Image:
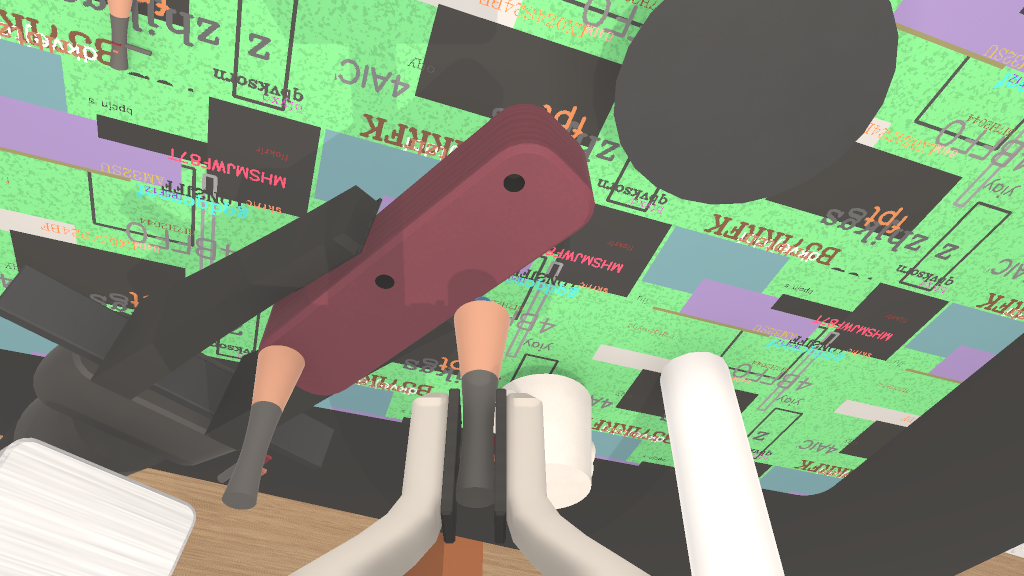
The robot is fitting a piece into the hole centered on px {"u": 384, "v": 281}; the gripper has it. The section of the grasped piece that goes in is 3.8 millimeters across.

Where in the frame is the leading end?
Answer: (482, 302)

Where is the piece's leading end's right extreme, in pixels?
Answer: (490, 302)

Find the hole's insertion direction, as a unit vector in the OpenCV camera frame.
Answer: [-0.02, -0.68, 0.74]

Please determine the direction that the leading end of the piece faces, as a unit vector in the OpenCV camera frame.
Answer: [-0.01, -0.71, 0.71]

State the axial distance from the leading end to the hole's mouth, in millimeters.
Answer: 11

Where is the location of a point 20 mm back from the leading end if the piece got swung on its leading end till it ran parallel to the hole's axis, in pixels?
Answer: (481, 384)

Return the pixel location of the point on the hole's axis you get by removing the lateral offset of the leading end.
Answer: (377, 321)

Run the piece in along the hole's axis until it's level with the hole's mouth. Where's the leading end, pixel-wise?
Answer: (483, 263)

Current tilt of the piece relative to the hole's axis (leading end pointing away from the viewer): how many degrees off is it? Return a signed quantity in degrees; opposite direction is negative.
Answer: -3

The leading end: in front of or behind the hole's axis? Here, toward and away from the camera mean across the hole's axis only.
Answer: In front

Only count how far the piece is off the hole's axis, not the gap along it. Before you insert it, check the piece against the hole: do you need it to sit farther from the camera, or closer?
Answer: Farther

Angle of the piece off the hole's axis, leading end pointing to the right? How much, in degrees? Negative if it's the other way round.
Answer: 1

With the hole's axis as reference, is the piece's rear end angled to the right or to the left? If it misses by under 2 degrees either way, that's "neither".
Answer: neither

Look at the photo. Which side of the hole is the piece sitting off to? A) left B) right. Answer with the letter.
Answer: B

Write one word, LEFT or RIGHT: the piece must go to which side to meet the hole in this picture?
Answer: LEFT
